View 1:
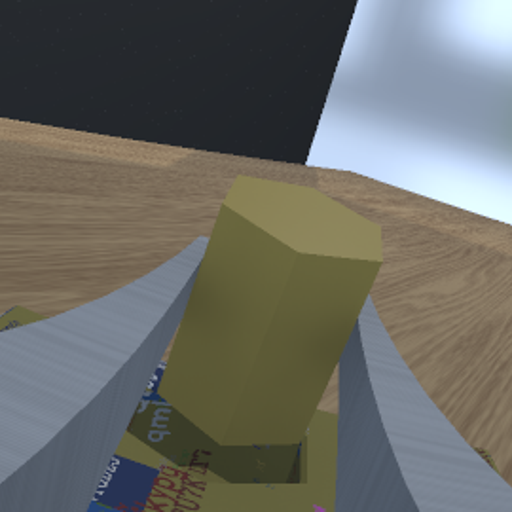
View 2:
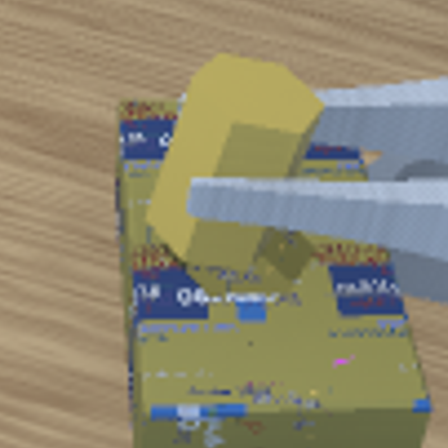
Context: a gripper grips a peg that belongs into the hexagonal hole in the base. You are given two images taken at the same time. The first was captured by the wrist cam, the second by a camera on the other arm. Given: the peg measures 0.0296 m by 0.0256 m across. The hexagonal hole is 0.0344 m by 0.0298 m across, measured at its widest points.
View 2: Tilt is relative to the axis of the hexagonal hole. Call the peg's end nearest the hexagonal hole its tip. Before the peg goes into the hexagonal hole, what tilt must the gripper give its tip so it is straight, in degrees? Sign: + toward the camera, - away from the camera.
-5.0°

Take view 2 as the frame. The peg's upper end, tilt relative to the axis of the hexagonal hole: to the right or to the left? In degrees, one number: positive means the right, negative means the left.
11.7

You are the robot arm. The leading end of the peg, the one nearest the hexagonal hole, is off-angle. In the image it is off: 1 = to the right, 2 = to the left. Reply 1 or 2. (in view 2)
2
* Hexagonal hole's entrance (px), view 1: (217, 432)
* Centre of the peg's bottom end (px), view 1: (235, 396)
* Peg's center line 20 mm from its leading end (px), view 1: (270, 306)
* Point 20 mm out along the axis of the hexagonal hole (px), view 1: (251, 329)
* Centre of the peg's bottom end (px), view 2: (208, 228)
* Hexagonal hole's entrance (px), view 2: (241, 246)
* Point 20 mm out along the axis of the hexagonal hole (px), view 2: (249, 178)
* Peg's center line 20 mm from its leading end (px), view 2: (234, 158)
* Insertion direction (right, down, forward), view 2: [-0.08, 0.75, 0.66]
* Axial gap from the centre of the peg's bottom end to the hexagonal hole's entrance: 4 mm
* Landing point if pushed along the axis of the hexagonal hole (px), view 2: (207, 243)
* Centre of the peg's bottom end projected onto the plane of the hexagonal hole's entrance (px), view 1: (228, 416)

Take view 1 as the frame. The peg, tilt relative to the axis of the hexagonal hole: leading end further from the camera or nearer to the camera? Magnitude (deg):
12.3 deg further

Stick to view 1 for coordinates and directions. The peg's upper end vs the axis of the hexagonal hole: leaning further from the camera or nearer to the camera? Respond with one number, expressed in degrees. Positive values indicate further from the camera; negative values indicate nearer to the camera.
-12.3
